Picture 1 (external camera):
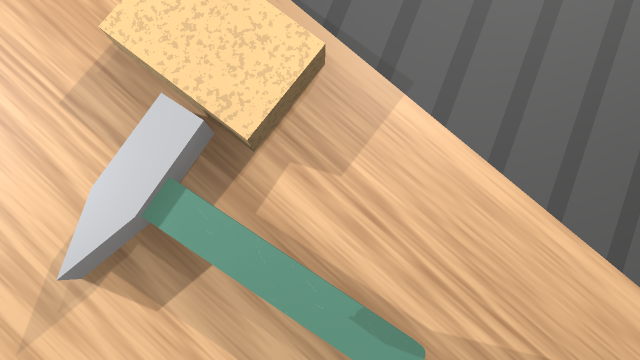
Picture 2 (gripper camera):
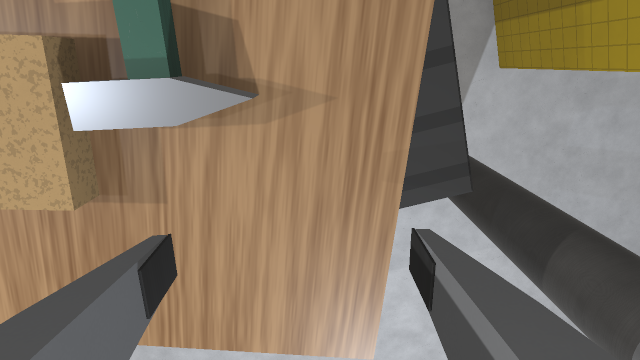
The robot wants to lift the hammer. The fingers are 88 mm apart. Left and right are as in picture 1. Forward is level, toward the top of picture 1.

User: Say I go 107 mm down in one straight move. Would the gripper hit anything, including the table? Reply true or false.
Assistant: false
